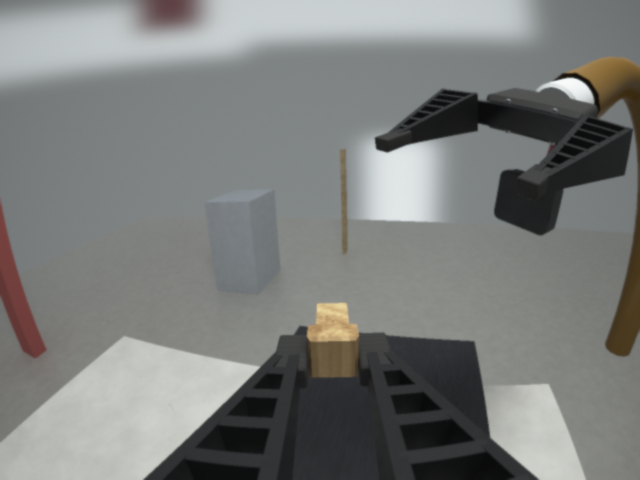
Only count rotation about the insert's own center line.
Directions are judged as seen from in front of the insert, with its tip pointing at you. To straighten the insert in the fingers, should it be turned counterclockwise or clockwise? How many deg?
1 degree clockwise
